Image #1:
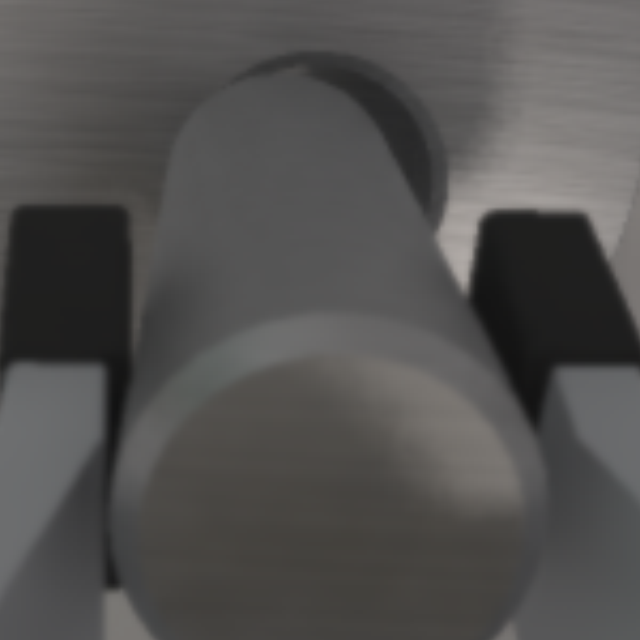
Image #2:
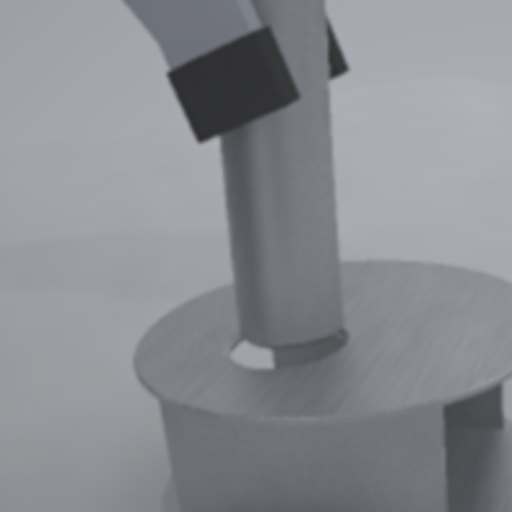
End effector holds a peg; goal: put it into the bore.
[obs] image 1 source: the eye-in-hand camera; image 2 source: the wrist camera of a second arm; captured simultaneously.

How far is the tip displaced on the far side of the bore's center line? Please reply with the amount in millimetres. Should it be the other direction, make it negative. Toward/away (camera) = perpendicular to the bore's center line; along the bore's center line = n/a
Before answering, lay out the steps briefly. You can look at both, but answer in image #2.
Image #2: tip at [292, 333], bore at [285, 342]
Image #1: tip at [279, 182], bore at [316, 184]
Let g be the gap along the axis, d the offset away from image #2's camera, and s the offset to the right in image #2
s ≈ 2.1 mm
In image #2 it looks 2.2 mm out along the axis: 0.93 g + 0.37 d = 2.2
In image #1 it looks -4.1 mm across the axis (right is positive): -1.0 d + 0.08 s = -4.1
Solving: g = 0.7 mm, d = 4.3 mm
Answer: 4.3
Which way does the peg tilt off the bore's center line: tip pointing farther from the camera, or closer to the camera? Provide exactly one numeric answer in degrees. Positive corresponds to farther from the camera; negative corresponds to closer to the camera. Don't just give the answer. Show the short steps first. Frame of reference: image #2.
If it were straight, the peg would be seen about 69° from end-on
It's seen about 71° from end-on
Its tail end leans 71 - 69 = 2° farther from the camera, so its tip points closer to the camera
Answer: -2
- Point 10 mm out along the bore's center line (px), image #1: [324, 202]
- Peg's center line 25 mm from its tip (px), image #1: [287, 231]
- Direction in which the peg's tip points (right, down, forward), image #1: [0.09, -0.35, 0.93]
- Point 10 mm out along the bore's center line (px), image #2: [282, 308]
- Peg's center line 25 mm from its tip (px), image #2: [284, 246]
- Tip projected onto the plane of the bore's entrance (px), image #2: [292, 335]
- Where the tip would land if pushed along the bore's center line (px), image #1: [279, 181]
